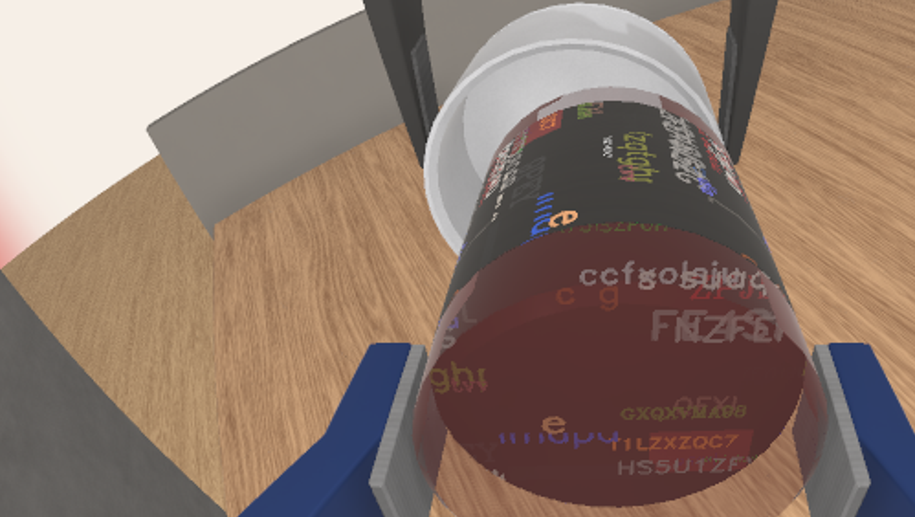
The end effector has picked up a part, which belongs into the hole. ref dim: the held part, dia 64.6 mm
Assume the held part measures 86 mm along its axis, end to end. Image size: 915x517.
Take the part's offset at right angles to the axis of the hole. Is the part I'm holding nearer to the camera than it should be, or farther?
It's farther than it should be.
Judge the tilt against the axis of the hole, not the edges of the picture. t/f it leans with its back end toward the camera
true
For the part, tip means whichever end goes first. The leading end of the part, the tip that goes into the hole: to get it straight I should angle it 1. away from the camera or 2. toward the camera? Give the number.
2
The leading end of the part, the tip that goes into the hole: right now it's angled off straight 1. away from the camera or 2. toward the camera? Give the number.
1
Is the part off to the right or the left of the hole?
It's off to the right.
